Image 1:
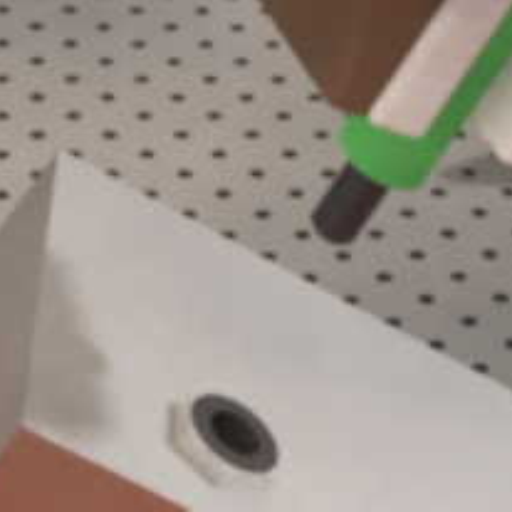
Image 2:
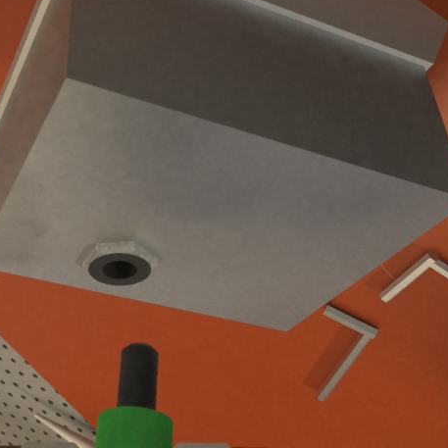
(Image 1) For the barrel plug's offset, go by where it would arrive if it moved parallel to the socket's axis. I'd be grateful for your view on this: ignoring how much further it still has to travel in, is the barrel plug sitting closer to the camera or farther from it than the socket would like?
farther
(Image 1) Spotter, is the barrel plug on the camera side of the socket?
No
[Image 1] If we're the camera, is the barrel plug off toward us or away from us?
away from us
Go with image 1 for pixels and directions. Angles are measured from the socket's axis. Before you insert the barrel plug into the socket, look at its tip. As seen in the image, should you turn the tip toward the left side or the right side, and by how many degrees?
The left side, 4 degrees
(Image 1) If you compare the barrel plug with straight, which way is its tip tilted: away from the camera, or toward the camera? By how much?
Away from the camera, 2 degrees
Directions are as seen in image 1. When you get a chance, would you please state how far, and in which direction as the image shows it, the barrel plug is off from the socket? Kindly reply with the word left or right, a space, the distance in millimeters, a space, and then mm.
left 6 mm
